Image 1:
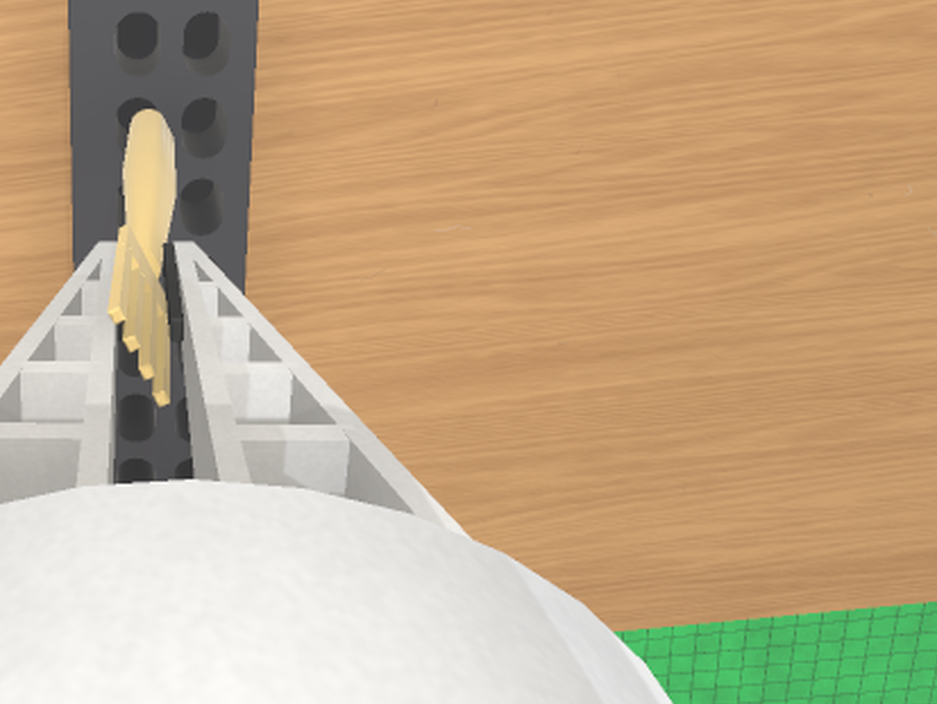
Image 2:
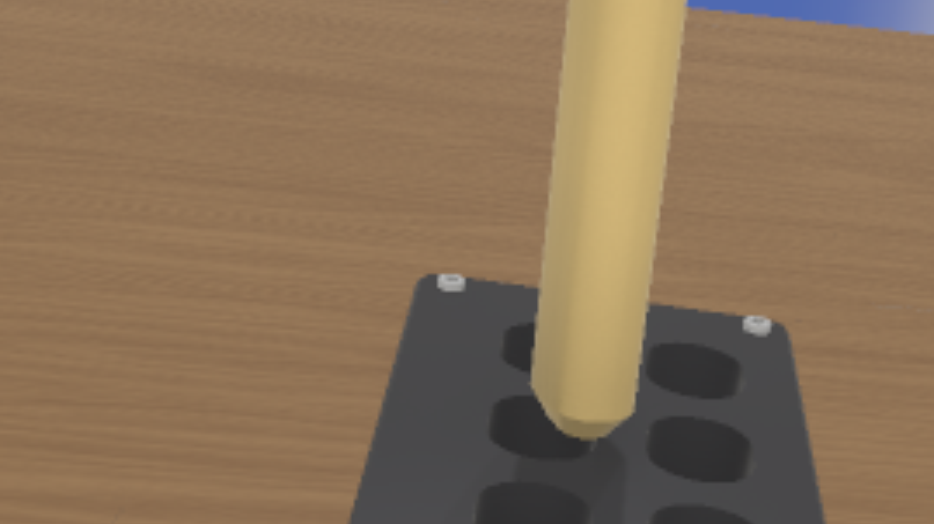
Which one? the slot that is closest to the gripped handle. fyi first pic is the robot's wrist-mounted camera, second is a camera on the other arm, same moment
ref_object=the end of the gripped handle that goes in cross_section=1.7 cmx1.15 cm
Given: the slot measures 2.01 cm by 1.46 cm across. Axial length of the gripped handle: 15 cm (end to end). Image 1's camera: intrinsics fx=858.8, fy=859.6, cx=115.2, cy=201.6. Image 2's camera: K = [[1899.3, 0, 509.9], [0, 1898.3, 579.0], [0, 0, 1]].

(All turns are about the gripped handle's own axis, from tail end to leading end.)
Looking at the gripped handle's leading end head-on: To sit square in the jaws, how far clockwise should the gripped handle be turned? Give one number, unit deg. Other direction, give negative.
-26
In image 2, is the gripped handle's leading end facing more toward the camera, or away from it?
away
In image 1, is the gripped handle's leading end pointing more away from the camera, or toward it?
away
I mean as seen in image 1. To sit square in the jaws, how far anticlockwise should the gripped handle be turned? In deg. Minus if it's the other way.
-26
